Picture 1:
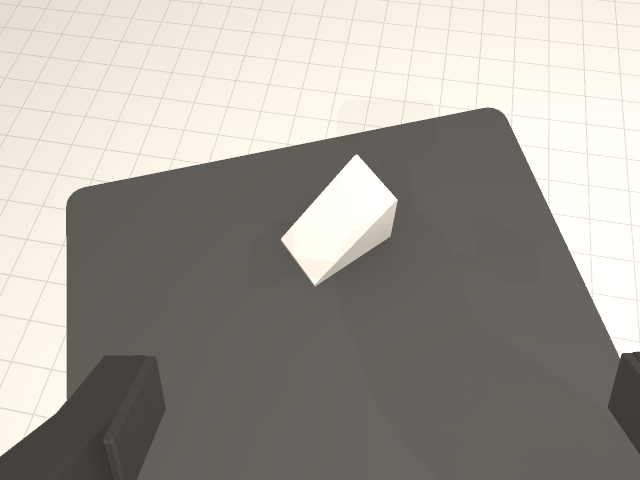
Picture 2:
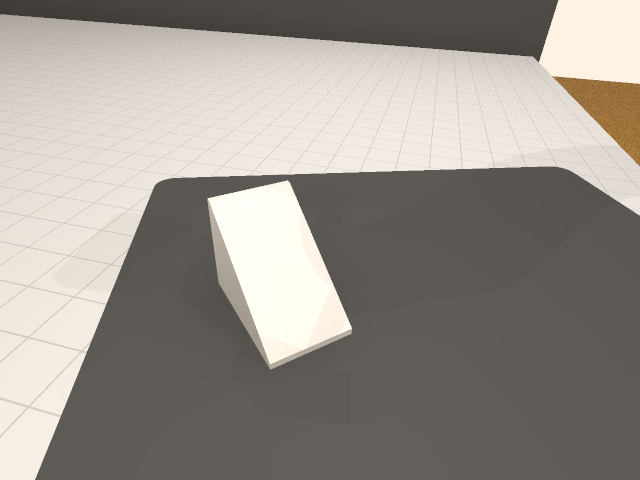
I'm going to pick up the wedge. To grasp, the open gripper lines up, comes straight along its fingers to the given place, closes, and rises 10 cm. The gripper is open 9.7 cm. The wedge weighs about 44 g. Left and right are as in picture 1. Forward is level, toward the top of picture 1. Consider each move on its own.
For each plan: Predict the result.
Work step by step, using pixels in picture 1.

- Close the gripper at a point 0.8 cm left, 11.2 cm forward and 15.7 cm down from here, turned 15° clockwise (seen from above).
Open fingertips: [259, 218] and [421, 254]
Their height above the table: 1.2 cm
Way in: clear.
The fingers overlap it by 1.5 cm from their tips.
They meet a corner or a slope.
That's too steep for friction to hold.
Answer: It slips out as the fingers close.

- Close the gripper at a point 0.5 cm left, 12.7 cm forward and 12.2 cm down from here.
Open fingertips: [254, 183] and [436, 180]
Their height above the table: 4.8 cm
Way in: clear.
The fingers overlap it by 0.3 cm from their tips.
They meet a corner or a slope.
That's too steep for friction to hold.
Answer: It slips out of the fingers as they lift.

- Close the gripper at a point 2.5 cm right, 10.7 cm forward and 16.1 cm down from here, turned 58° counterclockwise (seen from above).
Open fingertips: [354, 314] and [434, 184]
Their height above the table: 0.9 cm
Way in: clear.
Between the pads: nothing. They close 0.5 cm short of it.
Answer: The fingers miss it, and close on air.

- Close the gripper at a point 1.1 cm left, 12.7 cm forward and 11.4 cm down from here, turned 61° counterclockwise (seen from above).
Open fingertips: [285, 249] and [374, 108]
Their height above the table: 5.6 cm
Way in: clear.
Between the pads: nothing. They close 0.8 cm to the side of it.
Answer: The fingers miss it, and close on air.

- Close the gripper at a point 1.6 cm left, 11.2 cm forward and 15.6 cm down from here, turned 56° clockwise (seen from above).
Open fingertips: [281, 177] and [376, 300]
Their height above the table: 1.4 cm
Way in: clear.
The fingers overlap it by 0.6 cm from their tips.
Width at the pads: 3.5 cm
Once gripped, the pads press on it head-on.
Weight: about 44 g
Center of mass: [346, 220]
The pads can hold that.
Answer: It's held firmly, and lifts cleanly.
